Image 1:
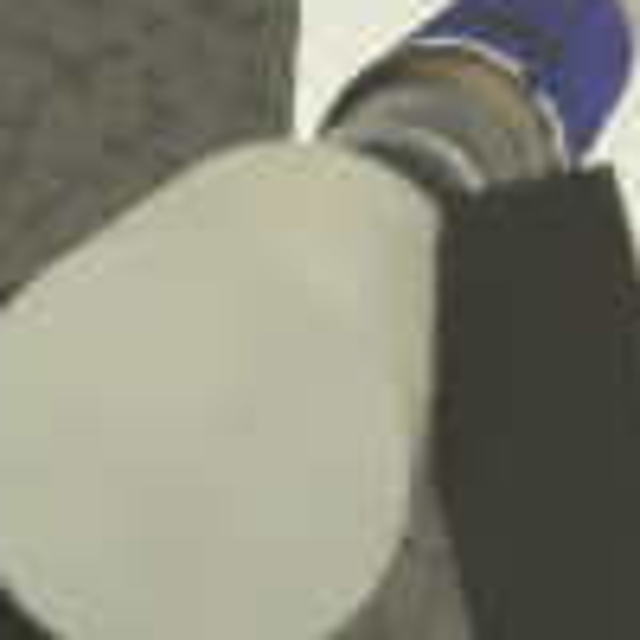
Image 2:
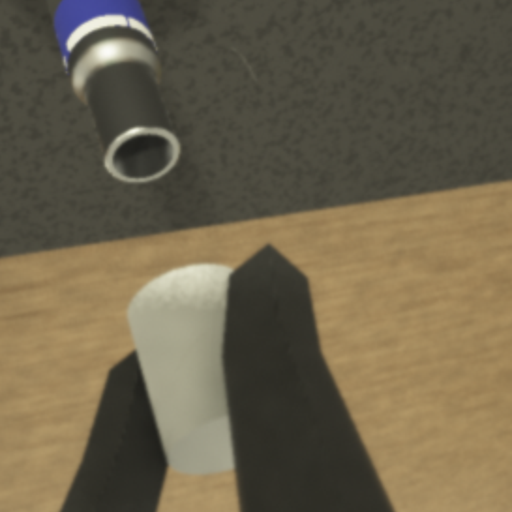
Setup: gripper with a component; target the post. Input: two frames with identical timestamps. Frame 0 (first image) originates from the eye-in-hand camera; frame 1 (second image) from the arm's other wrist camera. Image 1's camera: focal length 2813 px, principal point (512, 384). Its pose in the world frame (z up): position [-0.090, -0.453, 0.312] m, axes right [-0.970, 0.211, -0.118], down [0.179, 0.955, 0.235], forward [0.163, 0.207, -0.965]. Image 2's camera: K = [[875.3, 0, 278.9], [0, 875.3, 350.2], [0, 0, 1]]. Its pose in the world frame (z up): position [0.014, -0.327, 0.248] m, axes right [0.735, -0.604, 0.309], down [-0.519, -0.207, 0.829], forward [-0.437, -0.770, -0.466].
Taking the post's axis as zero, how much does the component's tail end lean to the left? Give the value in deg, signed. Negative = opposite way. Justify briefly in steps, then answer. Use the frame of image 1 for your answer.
Leading end at (297, 330)
20 mm back along its center line: (213, 424)
If it were straight, that would be at (213, 424)
The difference has a component of 0.0 px to the left
At about 21.33 px/mm, that's 0.0 / 21.33 = 0.0 mm
Its tail end leans asin(0.0 / 20) = 0° that way
Answer: 0

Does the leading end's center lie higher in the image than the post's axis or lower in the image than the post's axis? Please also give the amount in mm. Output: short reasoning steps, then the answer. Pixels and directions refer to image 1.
Leading end at (297, 330), post at (383, 229)
Gap along the axis ≈ 32.1 mm
Pushed straight on, it lands at (393, 221)
Its miss has a component of 8.0 px toward the top of the picture
Scale that way ≈ 15.41 px/mm
Offset = 8.0 / 15.41 = 0.5 mm
Answer: 0.5 mm higher

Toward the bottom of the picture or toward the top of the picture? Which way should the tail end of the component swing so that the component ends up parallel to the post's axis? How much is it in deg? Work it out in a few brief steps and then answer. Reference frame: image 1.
Leading end at (297, 330)
20 mm back along its center line: (213, 424)
If it were straight, that would be at (213, 424)
The difference has a component of 0.0 px toward the top of the picture
At about 21.05 px/mm, that's 0.0 / 21.05 = 0.0 mm
Its tail end leans asin(0.0 / 20) = 0° that way
Answer: 0°
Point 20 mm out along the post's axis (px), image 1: (326, 293)
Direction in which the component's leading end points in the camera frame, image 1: [0.12, -0.24, 0.96]
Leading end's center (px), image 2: (187, 301)
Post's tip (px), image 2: (143, 156)
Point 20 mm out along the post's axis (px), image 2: (171, 241)
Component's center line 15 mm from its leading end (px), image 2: (212, 378)
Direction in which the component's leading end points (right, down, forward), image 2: [-0.31, -0.83, 0.47]
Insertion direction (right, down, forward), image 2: [-0.31, -0.83, 0.47]
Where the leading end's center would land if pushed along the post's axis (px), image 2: (141, 160)
